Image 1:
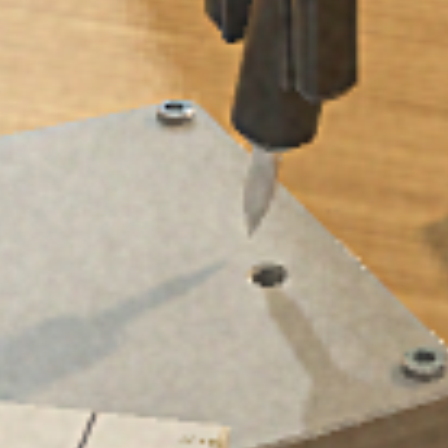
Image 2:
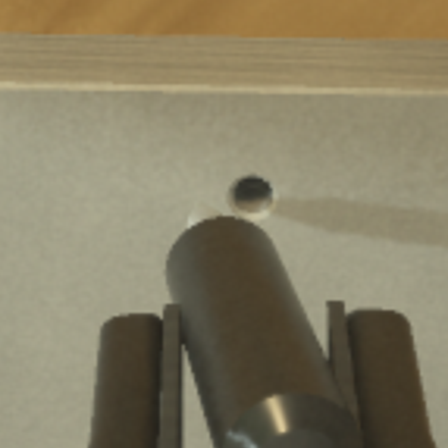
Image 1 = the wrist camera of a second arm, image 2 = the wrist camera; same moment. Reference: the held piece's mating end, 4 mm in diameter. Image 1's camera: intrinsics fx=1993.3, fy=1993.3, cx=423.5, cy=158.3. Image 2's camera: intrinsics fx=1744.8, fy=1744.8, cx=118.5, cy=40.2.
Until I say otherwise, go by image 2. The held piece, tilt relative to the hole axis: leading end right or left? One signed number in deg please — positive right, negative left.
-8
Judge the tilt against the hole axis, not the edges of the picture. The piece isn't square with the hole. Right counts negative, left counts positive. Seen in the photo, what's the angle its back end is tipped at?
-8°
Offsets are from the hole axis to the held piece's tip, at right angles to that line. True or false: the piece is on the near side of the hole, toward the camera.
True
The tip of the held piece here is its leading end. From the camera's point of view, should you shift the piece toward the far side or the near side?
The far side
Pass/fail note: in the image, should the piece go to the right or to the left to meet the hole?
To the right
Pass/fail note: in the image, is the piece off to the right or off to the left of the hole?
Off to the left
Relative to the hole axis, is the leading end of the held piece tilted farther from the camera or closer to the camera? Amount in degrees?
6 degrees farther
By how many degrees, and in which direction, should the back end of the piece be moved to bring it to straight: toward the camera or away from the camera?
6°, away from the camera
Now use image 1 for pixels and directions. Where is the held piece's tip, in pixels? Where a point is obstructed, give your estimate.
(250, 236)
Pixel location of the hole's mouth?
(267, 274)
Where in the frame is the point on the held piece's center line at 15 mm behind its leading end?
(269, 142)
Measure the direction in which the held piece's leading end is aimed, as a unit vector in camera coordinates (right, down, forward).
[-0.21, 0.82, 0.52]
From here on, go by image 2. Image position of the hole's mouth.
(253, 197)
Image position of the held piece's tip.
(198, 204)
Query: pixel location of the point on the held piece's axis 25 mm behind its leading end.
(233, 300)
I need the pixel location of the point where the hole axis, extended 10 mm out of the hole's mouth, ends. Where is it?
(255, 241)
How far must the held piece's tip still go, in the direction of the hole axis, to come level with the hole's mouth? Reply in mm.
3 mm
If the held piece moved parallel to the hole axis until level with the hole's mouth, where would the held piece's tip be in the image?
(198, 193)
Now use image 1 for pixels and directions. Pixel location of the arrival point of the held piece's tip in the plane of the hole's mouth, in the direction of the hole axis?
(249, 252)
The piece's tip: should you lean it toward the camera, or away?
toward
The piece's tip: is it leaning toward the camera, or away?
away
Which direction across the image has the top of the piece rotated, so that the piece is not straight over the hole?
Right
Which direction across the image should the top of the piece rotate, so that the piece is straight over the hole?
Left
